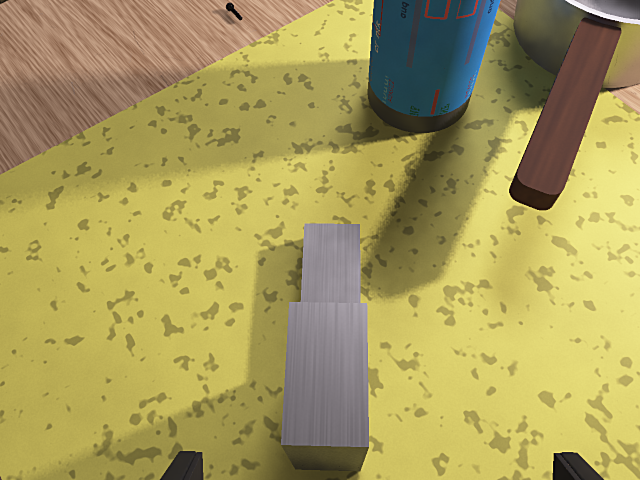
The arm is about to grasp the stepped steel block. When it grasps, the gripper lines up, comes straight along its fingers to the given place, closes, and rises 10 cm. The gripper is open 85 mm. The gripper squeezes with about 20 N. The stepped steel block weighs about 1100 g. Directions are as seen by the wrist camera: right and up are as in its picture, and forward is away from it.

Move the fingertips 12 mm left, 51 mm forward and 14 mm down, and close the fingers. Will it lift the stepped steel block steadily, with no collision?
No
